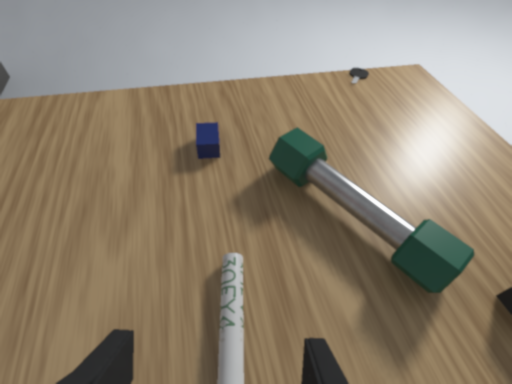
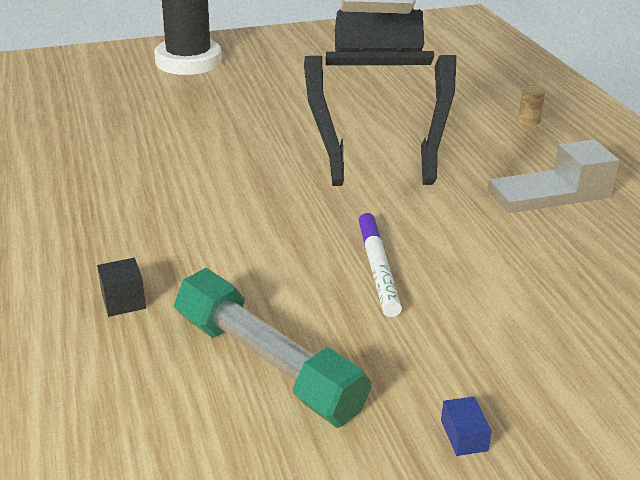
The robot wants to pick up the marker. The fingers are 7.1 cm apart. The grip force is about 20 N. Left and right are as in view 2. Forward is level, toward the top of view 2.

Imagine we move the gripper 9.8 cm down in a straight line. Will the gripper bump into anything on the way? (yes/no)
yes
